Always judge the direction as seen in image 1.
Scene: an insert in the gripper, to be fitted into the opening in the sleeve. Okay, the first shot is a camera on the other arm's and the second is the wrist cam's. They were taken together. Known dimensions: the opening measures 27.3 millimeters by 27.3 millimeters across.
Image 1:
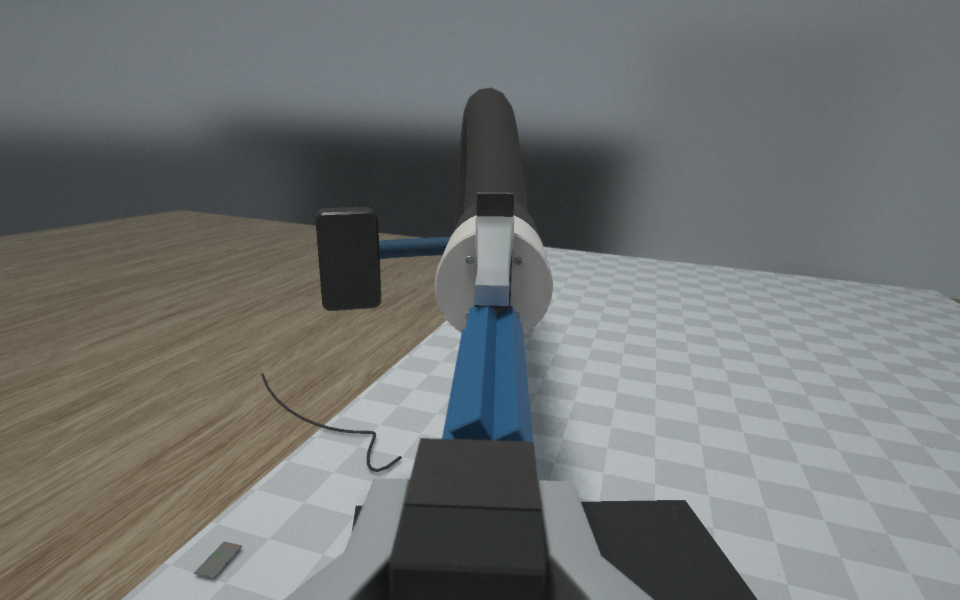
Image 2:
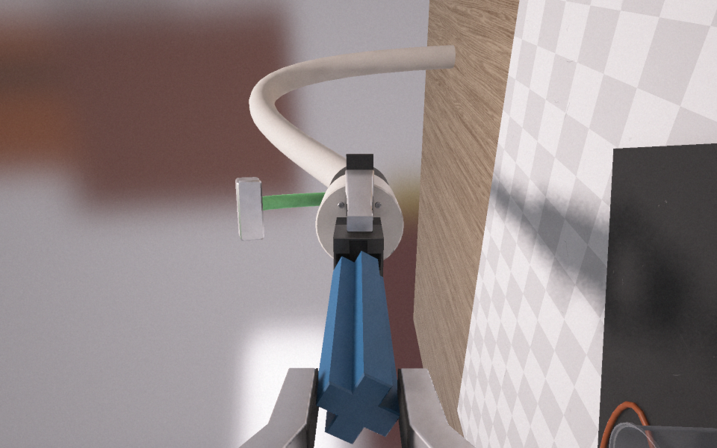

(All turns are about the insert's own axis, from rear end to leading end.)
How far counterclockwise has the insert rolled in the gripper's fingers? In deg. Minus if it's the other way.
29

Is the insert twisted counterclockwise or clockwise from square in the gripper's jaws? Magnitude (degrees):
counterclockwise, 29 deg

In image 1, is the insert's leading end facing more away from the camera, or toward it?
toward
